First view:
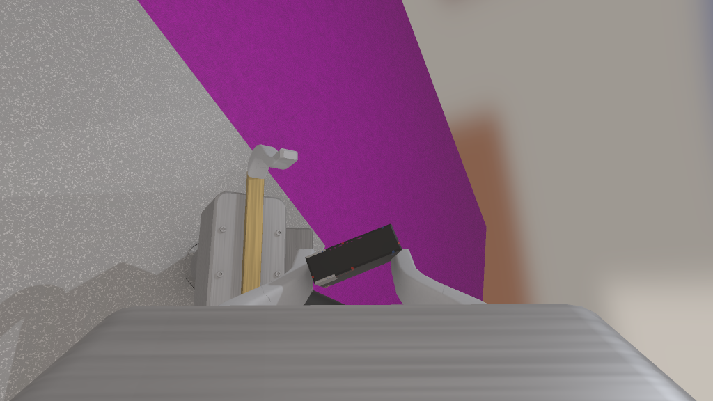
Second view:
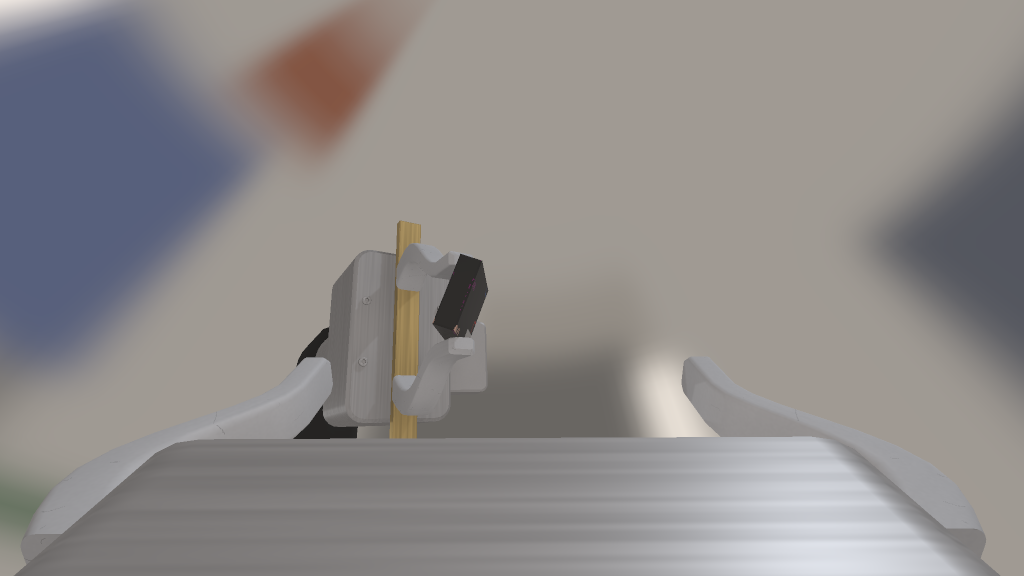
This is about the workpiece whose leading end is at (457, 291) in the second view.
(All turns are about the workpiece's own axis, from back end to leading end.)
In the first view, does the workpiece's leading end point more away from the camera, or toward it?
away

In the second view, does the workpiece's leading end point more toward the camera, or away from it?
toward

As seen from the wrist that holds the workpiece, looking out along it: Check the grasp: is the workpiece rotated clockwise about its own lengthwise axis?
no
